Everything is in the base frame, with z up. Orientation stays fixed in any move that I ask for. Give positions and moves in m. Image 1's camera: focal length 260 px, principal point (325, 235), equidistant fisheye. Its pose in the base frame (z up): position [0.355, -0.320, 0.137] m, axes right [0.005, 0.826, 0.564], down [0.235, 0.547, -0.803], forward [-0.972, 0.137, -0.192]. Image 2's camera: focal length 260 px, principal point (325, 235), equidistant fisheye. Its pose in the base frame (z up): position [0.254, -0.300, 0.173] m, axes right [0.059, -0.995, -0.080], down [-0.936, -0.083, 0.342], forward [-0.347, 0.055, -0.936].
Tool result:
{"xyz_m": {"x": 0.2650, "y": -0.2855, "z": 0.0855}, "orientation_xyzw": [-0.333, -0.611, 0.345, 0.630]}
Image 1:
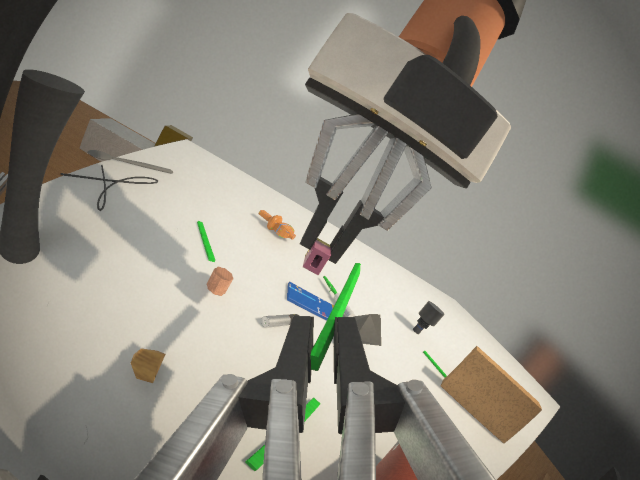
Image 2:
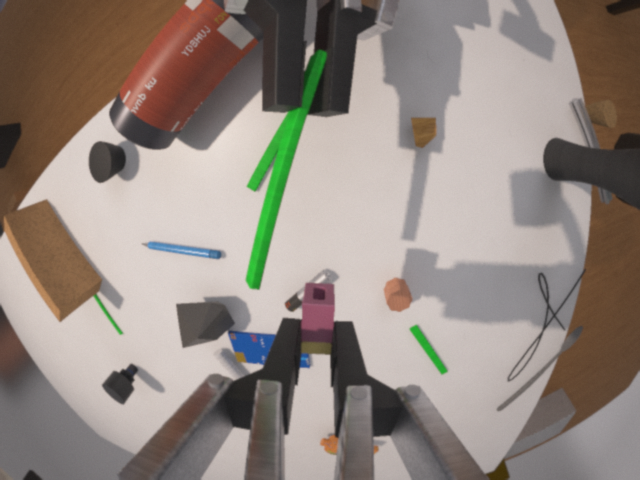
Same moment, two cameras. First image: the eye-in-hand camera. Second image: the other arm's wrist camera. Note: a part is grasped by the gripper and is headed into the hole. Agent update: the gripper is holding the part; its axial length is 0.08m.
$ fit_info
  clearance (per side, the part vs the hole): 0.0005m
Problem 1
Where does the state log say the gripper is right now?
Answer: {"x": 0.2650, "y": -0.2855, "z": 0.0855}

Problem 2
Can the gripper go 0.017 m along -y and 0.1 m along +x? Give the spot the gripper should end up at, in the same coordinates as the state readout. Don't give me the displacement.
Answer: {"x": 0.3650, "y": -0.3025, "z": 0.0855}

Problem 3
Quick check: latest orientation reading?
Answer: [-0.333, -0.611, 0.345, 0.630]
